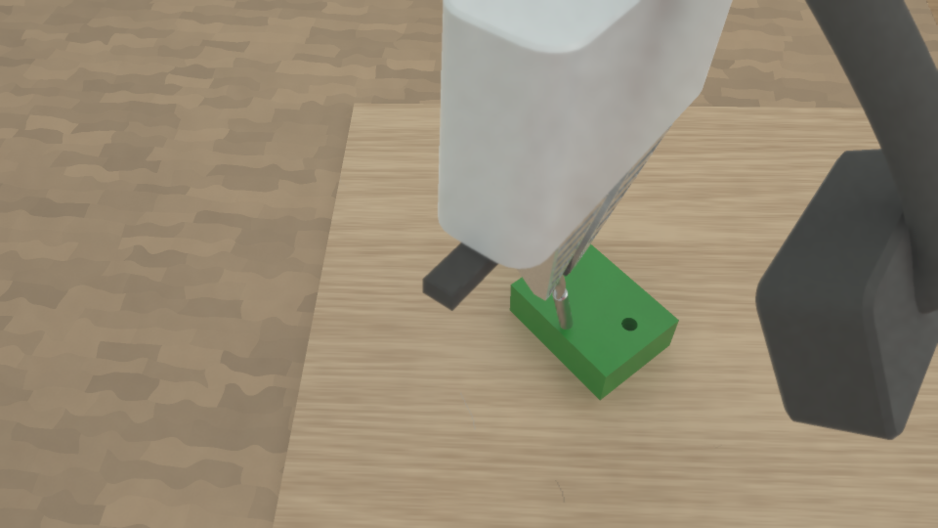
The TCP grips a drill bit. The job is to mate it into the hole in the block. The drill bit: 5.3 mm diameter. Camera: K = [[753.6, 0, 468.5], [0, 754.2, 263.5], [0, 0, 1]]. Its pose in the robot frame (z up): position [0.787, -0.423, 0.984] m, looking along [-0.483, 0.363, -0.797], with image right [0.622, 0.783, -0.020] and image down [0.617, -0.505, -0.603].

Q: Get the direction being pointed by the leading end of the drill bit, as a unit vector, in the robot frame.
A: [-0.03, 0.25, -0.97]

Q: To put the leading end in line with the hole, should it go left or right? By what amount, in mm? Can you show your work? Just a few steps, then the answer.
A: Leading end at (566, 323), hole at (629, 324)
Gap along the axis ≈ 2.5 mm
Pushed straight in, it lands at (565, 327)
Its miss has a component of 61.7 px left
Scale that way ≈ 2.66 px/mm
Offset = 61.7 / 2.66 = 23.2 mm
Final answer: Right, 23.2 mm

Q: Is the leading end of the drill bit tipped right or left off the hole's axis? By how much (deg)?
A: Right, 7 degrees

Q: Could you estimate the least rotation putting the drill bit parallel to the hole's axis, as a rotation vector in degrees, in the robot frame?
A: [-14, -2, 0]

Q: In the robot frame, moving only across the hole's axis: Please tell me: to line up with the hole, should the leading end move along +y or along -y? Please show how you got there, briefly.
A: Move right ≈ 23.2 mm, along [0.81, 0.58, 0.00]
Move farther from the camera ≈ 7.7 mm, along [-0.58, 0.81, 0.00]
y: 23.2 × 0.58 + 7.7 × 0.81 = 19.7 mm
Final answer: +y

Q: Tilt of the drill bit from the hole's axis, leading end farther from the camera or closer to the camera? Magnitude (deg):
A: Farther, 13 degrees

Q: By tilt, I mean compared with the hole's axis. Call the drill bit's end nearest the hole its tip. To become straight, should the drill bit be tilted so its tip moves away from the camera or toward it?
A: It should be tilted so its tip moves toward the camera.

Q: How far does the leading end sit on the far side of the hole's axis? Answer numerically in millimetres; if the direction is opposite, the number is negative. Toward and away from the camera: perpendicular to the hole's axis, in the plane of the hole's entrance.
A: -7.7

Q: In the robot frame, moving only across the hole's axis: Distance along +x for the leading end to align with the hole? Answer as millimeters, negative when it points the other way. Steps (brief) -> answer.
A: Move right ≈ 23.2 mm, along [0.81, 0.58, 0.00]
Move farther from the camera ≈ 7.7 mm, along [-0.58, 0.81, 0.00]
x: 23.2 × 0.81 + 7.7 × -0.58 = 14.3 mm
Final answer: 14.3

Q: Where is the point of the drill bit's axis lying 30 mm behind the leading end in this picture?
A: (559, 291)

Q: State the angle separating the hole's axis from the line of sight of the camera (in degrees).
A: 34 degrees

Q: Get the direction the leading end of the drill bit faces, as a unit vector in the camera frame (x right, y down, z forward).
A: [0.19, 0.44, 0.88]
